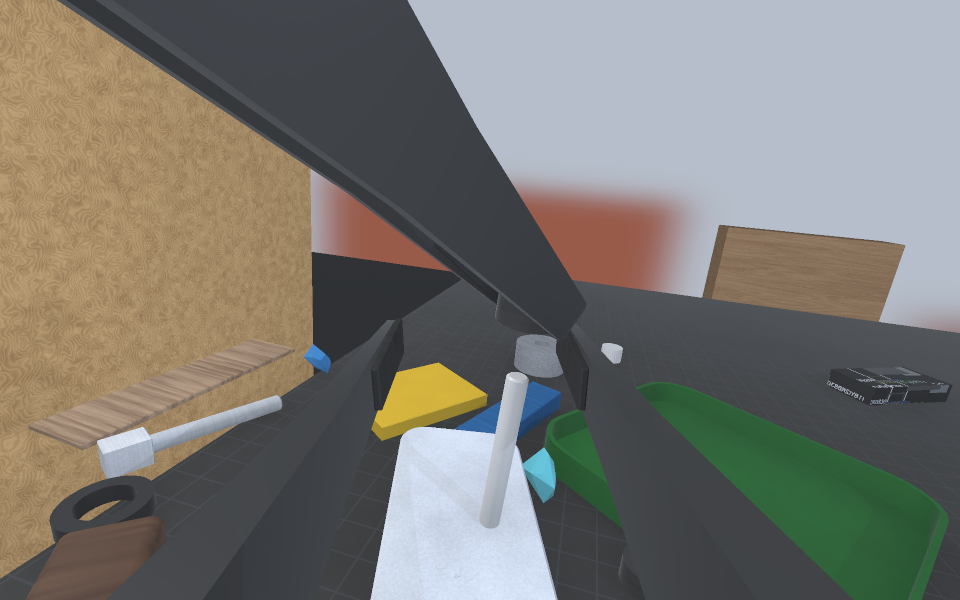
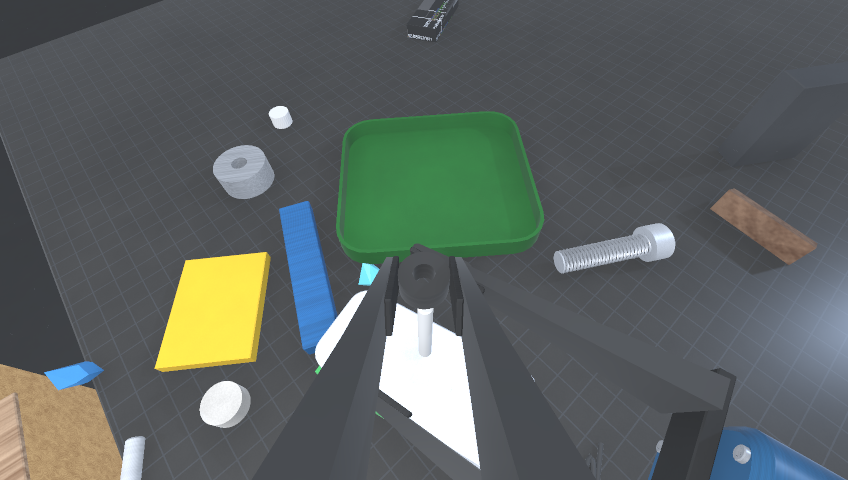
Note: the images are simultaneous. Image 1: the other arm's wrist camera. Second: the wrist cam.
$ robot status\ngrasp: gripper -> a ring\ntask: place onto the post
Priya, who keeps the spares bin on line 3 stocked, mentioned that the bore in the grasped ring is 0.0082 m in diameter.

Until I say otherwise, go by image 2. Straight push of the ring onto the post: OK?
Not yet. Shift the ring 0.6 mm to the right. Then slide it straight on.
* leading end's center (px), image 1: (527,323)
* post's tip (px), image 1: (517,375)
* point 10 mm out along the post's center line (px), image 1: (524,344)
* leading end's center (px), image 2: (423,286)
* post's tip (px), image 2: (425,306)
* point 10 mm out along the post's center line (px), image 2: (425,295)
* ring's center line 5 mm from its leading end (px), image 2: (423,280)
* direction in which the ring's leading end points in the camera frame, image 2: [0.00, 0.59, 0.80]
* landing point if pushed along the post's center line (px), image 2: (423,306)
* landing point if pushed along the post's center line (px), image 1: (516,375)
